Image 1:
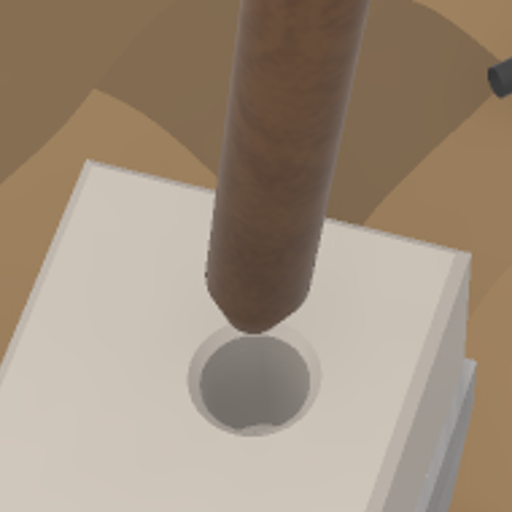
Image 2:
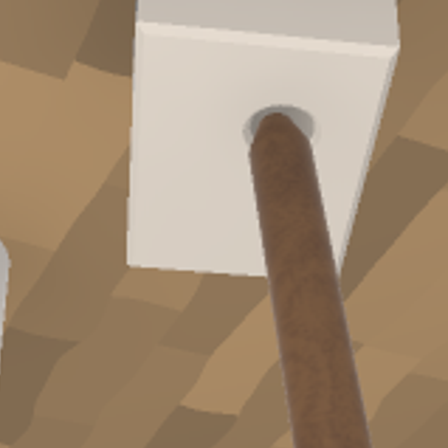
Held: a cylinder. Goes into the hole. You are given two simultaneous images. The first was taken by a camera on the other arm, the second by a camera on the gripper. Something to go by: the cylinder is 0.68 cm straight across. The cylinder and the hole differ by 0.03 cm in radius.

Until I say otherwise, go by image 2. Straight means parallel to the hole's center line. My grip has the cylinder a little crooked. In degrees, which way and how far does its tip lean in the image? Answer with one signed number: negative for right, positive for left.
8°

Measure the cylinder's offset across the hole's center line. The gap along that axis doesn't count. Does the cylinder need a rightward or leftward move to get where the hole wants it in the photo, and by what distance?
Rightward, 0.8 mm

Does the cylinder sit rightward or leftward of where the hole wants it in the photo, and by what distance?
Leftward, 0.8 mm

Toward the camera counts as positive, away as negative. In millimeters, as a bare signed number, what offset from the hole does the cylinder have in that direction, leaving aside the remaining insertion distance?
3.6

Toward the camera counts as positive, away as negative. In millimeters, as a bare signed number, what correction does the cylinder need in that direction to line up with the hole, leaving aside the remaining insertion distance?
-3.6
